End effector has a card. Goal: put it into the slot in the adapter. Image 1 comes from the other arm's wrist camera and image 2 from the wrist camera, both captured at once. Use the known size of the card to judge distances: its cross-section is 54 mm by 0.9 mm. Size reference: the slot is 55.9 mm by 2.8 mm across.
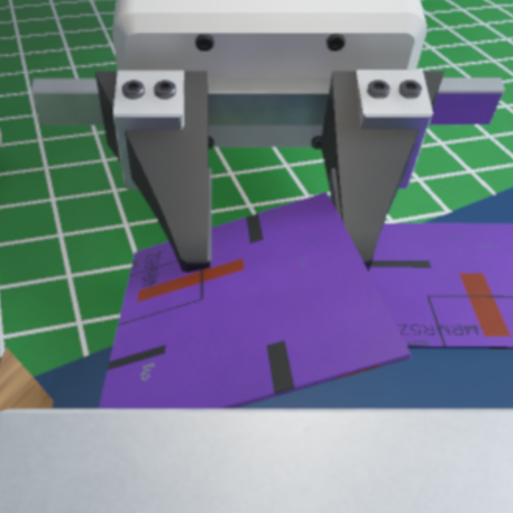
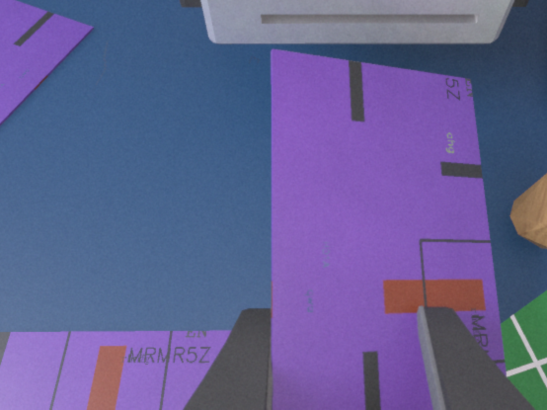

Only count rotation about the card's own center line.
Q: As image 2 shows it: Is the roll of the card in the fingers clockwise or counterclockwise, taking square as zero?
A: Clockwise
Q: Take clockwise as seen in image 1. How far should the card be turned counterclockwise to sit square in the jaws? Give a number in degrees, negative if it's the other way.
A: -18
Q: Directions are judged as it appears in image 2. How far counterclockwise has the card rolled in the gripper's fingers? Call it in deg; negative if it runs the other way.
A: -18
